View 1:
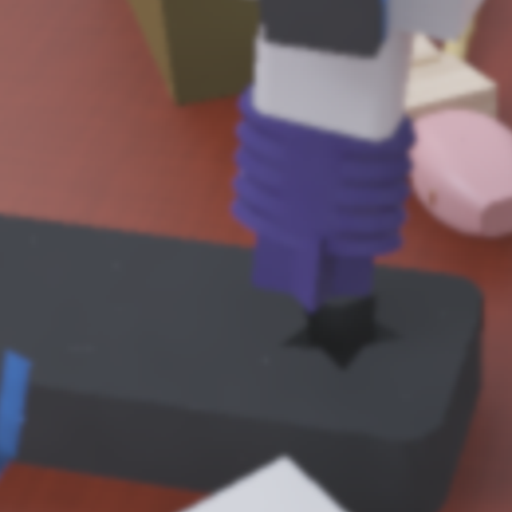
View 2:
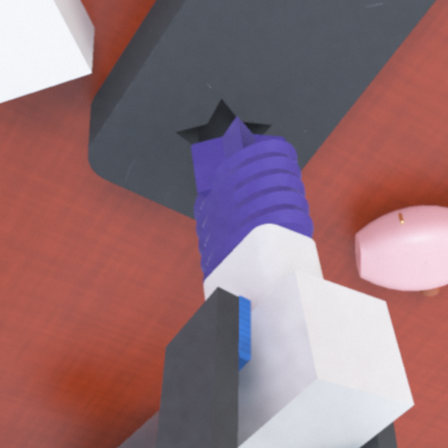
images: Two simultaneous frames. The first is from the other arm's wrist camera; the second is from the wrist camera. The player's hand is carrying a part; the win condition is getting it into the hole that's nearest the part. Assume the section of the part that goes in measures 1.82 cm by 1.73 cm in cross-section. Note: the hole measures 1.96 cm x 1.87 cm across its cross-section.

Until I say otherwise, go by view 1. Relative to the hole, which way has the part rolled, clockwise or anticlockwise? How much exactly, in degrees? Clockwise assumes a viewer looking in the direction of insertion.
1° clockwise
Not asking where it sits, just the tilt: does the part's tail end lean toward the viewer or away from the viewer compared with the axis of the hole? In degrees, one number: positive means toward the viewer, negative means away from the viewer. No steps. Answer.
-5
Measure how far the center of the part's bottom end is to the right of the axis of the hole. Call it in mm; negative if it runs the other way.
-4.2
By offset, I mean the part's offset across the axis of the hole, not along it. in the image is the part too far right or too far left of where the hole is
too far left
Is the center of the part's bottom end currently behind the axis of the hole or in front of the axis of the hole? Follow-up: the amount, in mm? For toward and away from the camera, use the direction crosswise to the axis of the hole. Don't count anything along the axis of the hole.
1.0 mm behind
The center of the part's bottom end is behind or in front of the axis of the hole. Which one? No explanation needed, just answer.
behind
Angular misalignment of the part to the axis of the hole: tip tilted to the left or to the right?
left
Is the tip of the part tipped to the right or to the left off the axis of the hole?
left
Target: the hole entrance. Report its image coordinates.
[341, 329]
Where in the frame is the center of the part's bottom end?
[310, 280]
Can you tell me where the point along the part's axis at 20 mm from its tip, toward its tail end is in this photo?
[323, 167]
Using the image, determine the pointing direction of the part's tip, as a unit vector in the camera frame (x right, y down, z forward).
[-0.14, 0.79, 0.59]
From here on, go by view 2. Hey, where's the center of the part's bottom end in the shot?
[238, 150]
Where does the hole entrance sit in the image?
[225, 141]
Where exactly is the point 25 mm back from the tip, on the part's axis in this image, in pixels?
[255, 245]
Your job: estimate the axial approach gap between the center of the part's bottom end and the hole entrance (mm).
9.4
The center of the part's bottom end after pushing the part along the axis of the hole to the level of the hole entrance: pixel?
[234, 125]
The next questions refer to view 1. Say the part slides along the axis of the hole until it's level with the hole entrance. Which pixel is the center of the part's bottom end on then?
[314, 326]
